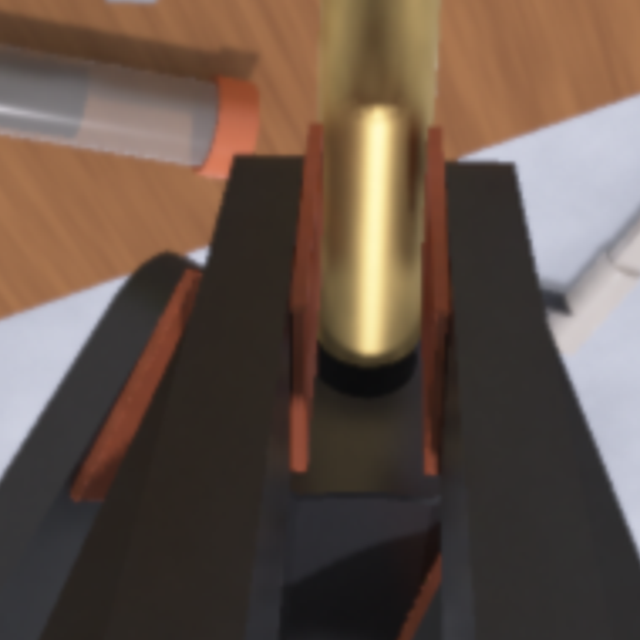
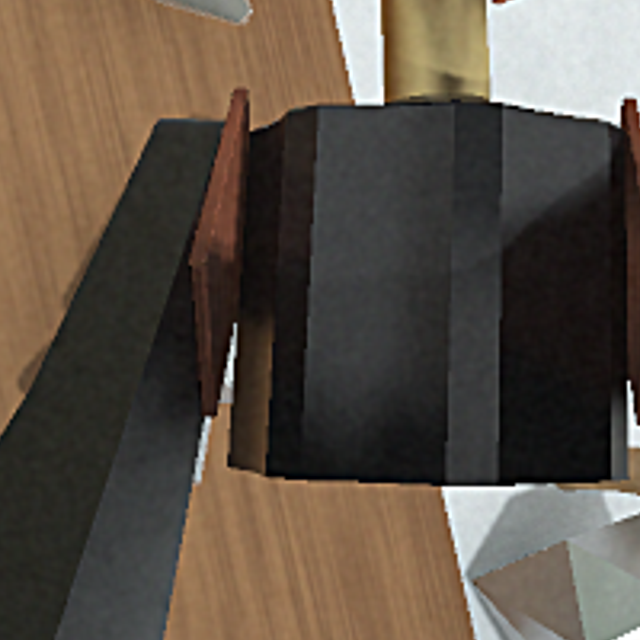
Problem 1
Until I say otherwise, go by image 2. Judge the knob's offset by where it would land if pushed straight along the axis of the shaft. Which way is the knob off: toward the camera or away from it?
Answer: Toward the camera, 1 mm.

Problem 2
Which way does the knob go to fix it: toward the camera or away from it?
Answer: Away from the camera, 1 mm.

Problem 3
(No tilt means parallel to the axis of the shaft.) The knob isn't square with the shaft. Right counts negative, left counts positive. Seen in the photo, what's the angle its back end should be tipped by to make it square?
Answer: -3.9°

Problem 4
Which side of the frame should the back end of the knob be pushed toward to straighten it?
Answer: Right

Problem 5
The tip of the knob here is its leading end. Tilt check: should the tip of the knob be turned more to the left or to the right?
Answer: left
